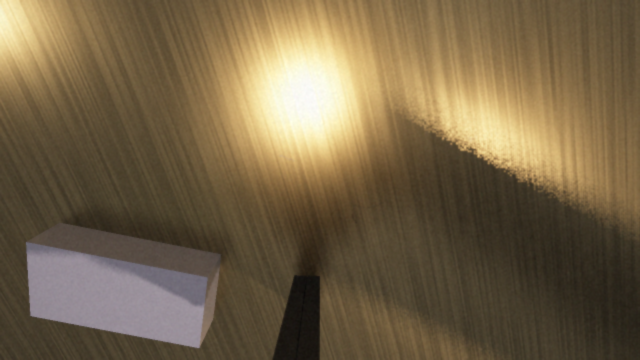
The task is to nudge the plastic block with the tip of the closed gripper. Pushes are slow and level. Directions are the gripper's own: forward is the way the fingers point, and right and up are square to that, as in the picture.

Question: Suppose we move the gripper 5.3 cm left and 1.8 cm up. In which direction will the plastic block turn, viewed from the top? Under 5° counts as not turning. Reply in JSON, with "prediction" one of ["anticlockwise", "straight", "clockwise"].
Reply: {"prediction": "anticlockwise"}

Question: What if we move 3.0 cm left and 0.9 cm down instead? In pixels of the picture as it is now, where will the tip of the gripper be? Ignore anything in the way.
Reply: (235, 310)

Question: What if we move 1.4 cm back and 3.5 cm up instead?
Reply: (303, 232)
